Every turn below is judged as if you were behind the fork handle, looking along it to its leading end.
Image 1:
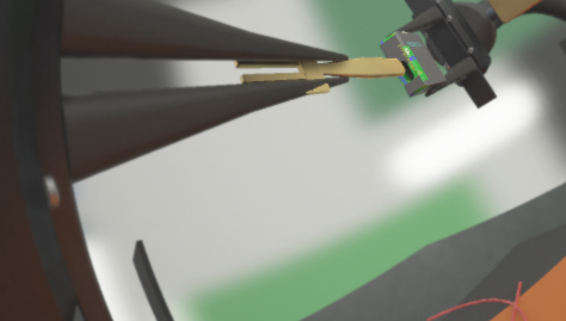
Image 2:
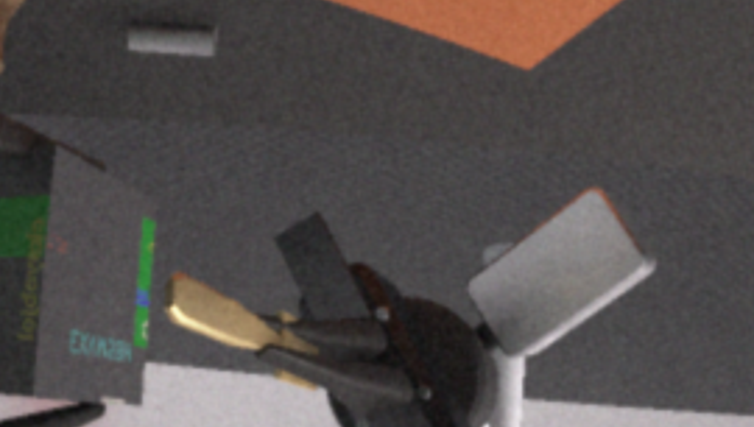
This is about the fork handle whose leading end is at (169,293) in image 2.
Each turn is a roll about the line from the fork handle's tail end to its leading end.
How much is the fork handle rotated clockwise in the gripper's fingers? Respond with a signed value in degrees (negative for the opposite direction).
-29
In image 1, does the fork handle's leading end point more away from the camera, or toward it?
Away
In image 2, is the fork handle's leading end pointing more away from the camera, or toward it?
Toward
